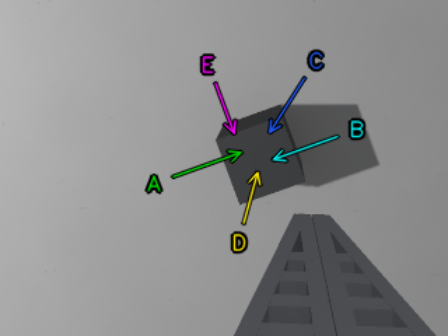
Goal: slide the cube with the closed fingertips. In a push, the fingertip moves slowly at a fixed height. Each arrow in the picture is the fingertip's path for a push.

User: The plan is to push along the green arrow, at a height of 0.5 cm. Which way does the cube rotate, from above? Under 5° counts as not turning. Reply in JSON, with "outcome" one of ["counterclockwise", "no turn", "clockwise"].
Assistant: {"outcome": "no turn"}
